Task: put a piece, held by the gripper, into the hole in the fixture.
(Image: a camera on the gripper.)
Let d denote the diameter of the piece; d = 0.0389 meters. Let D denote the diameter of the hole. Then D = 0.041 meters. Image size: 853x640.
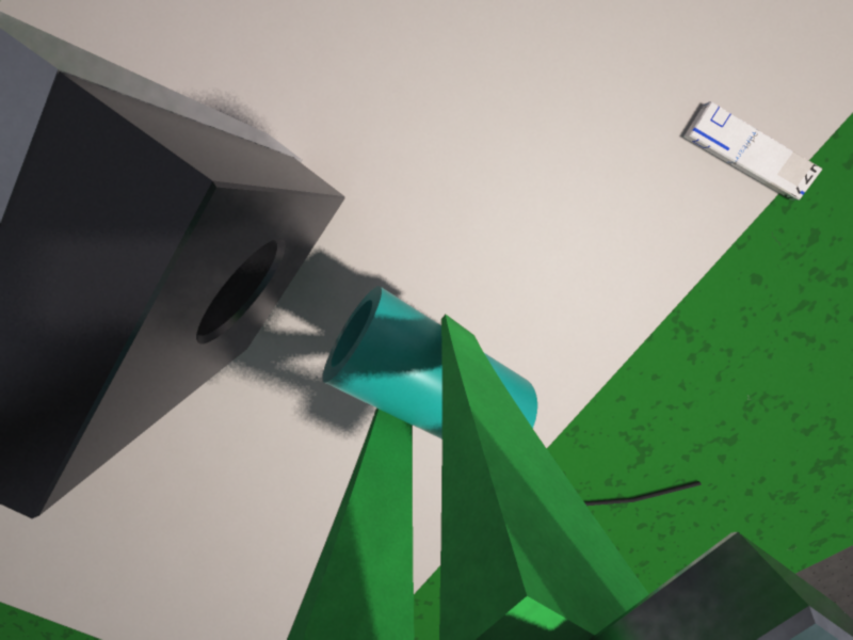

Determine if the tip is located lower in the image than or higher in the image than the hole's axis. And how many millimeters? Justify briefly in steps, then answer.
Tip at [351, 332], hole at [245, 290]
Gap along the axis ≈ 38.2 mm
Pushed straight in, it lands at [256, 268]
Its miss has a component of 25.3 px up in the image
Scale that way ≈ 2.97 px/mm
Offset = 25.3 / 2.97 = 8.5 mm
So: higher, 8.5 mm
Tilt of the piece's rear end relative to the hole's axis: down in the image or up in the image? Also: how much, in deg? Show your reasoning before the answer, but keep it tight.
Tip at [351, 332]
30 mm back along its center line: [418, 370]
If it were straight, that would be at [418, 378]
The difference has a component of 7.3 px up in the image
At about 2.66 px/mm, that's 7.3 / 2.66 = 2.7 mm
Its rear end leans asin(2.7 / 30) = 5° that way, so its tip points down in the image
So: up, 5°
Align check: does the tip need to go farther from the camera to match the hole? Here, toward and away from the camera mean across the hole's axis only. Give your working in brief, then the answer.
Tip at [351, 332], hole at [245, 290]
Gap along the axis ≈ 38.2 mm
Pushed straight in, it lands at [256, 268]
Its miss has a component of 5.5 px closer to the camera
Scale that way ≈ 0.79 px/mm
Offset = 5.5 / 0.79 = 7.0 mm
So: yes
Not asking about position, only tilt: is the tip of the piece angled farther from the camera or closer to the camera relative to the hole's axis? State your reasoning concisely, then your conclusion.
If it were straight, the piece would be seen about 92° from end-on
It's seen about 102° from end-on
Its rear end leans 102 - 92 = 10° farther from the camera, so its tip points closer to the camera
So: closer
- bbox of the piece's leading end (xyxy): [322, 286, 381, 382]
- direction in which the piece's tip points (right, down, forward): [-0.79, -0.50, -0.36]
